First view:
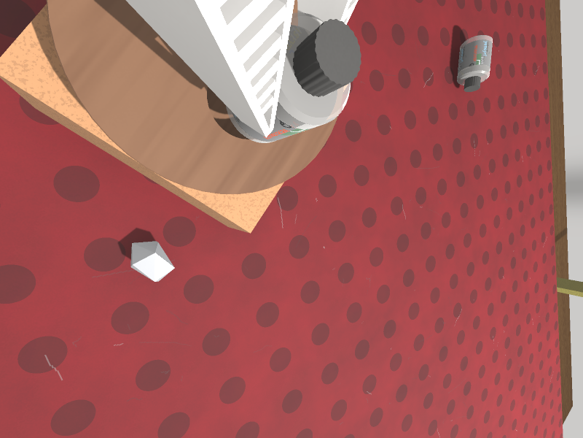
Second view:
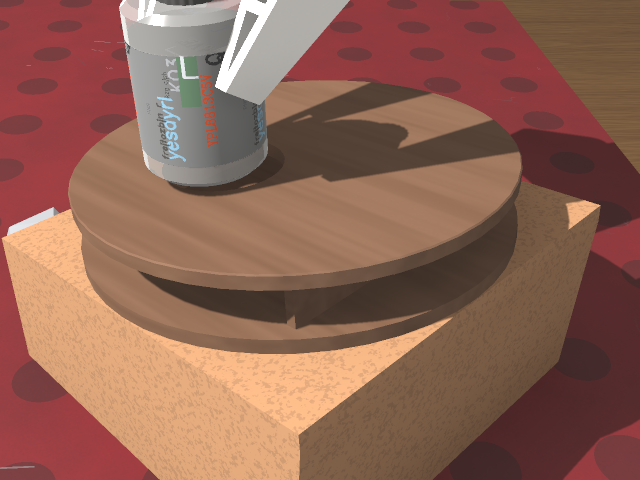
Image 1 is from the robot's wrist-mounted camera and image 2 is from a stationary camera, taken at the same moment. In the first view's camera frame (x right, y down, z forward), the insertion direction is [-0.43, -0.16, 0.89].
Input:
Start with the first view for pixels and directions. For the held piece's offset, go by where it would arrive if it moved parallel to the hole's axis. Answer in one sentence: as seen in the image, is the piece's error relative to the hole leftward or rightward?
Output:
Its error is rightward.
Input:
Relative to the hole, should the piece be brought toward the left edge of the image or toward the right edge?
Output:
It should be brought toward the left edge.
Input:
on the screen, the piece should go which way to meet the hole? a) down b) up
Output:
b
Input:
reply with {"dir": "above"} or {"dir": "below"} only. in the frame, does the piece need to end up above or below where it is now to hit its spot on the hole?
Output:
{"dir": "above"}
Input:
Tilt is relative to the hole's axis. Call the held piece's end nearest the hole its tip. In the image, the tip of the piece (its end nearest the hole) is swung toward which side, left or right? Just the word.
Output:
left
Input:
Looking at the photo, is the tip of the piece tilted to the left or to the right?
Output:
To the left.
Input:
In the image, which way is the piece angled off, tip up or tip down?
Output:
Tip down
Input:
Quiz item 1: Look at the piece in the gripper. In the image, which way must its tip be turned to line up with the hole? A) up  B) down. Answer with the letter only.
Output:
A
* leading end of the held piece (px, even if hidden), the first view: [259, 106]
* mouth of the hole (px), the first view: [245, 101]
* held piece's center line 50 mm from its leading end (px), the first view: [321, 65]
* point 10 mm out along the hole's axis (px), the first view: [251, 95]
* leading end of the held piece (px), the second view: [207, 158]
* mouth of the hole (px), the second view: [223, 163]
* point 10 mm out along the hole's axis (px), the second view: [219, 131]
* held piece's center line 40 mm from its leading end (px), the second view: [191, 21]
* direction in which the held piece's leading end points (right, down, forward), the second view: [0.02, 0.81, 0.58]
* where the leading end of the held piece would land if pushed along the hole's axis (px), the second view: [208, 171]
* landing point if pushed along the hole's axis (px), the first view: [256, 108]
